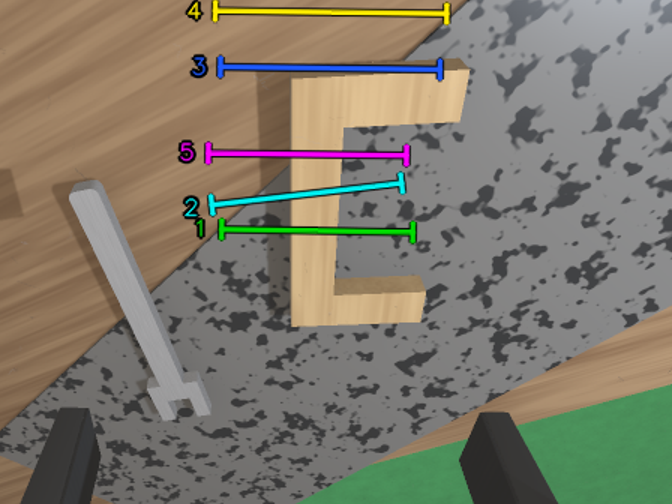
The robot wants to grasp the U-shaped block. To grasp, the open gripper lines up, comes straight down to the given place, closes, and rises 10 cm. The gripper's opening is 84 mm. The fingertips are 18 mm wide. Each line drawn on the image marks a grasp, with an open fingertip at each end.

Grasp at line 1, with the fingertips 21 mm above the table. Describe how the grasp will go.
The fingers miss it, and close on air.
